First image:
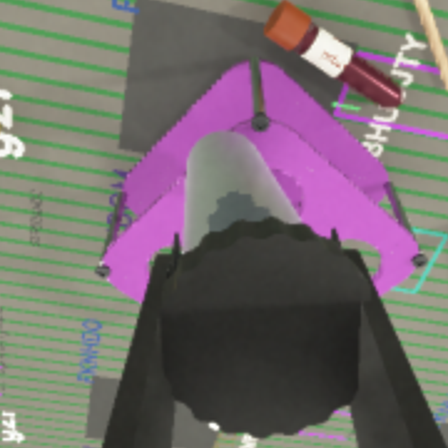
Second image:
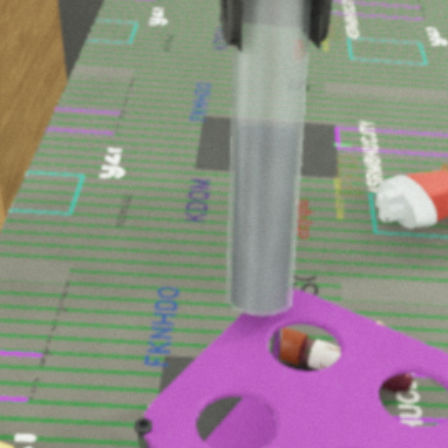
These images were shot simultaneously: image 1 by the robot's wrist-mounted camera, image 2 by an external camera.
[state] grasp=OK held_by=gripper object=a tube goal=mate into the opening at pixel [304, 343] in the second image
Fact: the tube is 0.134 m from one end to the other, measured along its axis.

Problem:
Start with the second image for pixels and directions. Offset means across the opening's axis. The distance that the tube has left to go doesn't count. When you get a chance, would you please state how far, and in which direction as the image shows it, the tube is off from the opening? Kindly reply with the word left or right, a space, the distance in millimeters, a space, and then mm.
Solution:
left 21.0 mm

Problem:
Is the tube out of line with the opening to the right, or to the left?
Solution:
left

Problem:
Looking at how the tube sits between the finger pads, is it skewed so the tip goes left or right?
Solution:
Left

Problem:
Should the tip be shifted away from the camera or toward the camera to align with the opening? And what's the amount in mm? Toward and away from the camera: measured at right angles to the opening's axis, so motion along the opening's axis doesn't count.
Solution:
Toward, 15.1 mm

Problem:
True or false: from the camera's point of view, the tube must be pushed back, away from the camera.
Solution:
False

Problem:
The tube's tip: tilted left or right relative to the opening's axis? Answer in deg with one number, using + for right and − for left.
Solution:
1.9

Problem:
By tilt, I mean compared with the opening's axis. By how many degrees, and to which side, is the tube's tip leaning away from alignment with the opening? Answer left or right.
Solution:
1.9 degrees, right

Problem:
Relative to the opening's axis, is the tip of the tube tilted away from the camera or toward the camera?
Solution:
Toward
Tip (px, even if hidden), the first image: (224, 167)
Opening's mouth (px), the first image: (264, 202)
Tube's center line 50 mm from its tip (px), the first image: (233, 202)
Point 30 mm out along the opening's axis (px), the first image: (268, 249)
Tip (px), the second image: (259, 304)
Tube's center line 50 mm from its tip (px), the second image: (264, 190)
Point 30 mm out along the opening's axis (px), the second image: (311, 288)
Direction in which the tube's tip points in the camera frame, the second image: [-0.05, 0.92, 0.39]
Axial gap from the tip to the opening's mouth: 5.8 mm
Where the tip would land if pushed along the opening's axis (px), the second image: (258, 314)
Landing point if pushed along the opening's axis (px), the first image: (224, 159)
